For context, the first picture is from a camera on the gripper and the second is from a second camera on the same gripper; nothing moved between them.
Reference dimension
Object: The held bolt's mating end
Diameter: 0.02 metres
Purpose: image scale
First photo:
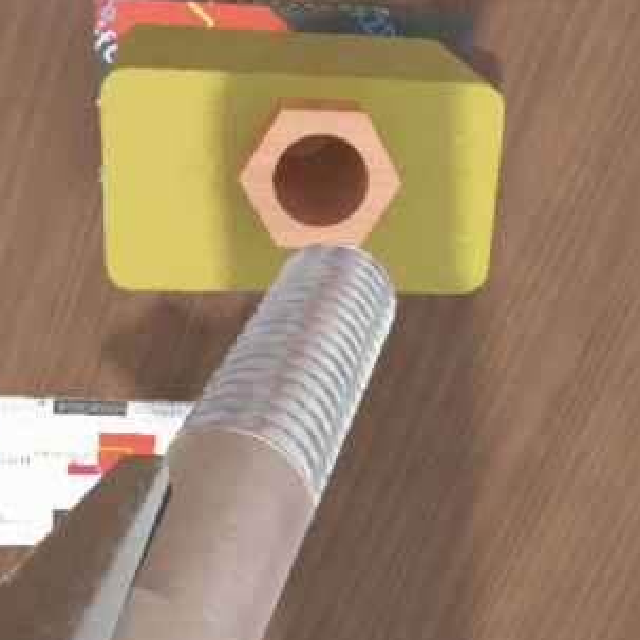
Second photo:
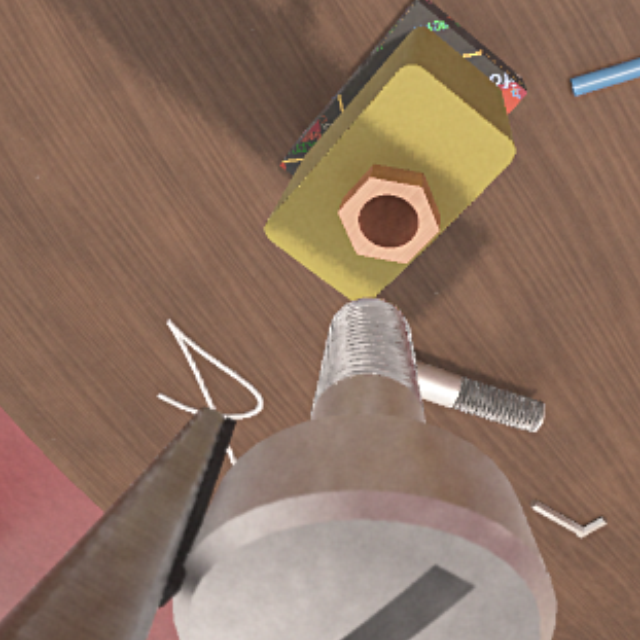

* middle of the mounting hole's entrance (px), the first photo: (321, 181)
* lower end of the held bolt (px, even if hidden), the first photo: (337, 294)
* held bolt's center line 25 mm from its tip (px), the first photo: (296, 373)
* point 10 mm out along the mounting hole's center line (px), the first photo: (325, 194)
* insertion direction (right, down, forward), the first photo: [-0.19, -0.38, 0.90]
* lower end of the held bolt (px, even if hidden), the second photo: (370, 333)
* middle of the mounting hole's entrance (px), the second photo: (388, 221)
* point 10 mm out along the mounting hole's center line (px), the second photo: (385, 236)
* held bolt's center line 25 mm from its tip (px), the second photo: (369, 368)
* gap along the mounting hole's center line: 67 mm
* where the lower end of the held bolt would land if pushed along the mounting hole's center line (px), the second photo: (394, 213)
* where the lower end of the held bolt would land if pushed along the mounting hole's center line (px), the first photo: (303, 183)
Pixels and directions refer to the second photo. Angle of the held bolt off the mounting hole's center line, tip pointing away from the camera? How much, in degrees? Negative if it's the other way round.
+21
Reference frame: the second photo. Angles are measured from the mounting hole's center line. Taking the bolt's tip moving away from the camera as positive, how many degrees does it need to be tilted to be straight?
-21°
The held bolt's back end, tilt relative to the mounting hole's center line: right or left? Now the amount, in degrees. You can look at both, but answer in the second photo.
3° right
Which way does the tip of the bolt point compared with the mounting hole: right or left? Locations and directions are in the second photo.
Left
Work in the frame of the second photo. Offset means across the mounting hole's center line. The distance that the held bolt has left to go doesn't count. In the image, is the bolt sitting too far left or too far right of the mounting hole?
Right
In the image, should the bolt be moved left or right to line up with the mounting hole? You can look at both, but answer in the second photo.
Left
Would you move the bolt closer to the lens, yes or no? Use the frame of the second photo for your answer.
No
